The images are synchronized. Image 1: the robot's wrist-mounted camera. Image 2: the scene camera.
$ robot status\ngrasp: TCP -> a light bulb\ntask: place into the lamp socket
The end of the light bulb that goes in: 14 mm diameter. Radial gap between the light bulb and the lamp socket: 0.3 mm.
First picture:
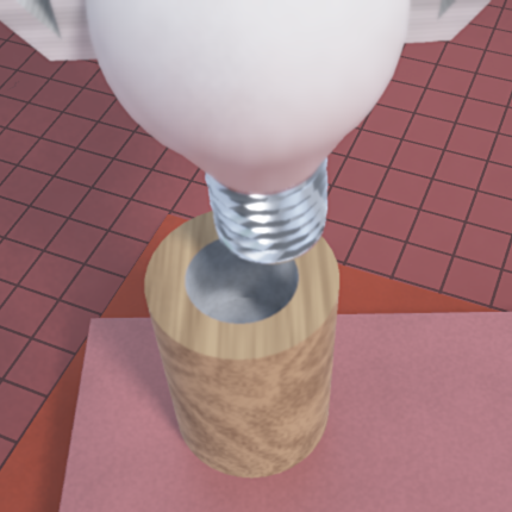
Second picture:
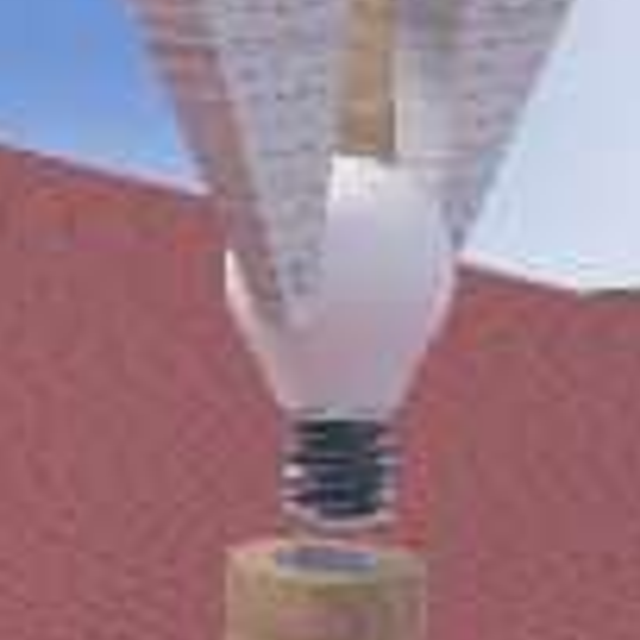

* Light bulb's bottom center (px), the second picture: (339, 519)
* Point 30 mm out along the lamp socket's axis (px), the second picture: (342, 324)
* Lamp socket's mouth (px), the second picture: (328, 560)
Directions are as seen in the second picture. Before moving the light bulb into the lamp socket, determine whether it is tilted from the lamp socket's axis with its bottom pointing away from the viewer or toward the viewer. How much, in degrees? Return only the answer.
Toward, 5 degrees
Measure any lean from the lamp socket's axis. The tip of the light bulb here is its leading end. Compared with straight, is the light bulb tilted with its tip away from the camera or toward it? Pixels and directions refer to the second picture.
It's tilted with its tip toward the camera.
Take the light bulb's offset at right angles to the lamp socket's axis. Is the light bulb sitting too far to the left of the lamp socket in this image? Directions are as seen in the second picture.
No
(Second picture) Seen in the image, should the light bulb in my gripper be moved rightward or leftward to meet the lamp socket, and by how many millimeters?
Leftward, 1.0 mm
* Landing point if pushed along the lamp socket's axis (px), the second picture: (336, 570)
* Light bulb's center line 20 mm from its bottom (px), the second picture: (339, 358)
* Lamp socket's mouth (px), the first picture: (241, 277)
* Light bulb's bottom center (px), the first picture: (271, 221)
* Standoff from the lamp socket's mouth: 0.0064 m
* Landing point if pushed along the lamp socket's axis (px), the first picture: (272, 254)
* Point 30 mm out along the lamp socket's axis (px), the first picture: (225, 82)
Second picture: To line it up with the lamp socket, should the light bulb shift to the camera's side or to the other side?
the other side
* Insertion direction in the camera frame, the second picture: [-0.03, 0.98, 0.19]
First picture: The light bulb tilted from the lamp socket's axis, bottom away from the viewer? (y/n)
Yes
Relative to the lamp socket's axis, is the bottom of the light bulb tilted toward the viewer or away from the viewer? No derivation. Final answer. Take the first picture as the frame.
Away
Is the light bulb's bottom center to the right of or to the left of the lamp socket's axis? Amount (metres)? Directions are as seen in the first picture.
Right, 0.0041 m
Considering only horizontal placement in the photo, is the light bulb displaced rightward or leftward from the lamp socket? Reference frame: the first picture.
It's displaced rightward.
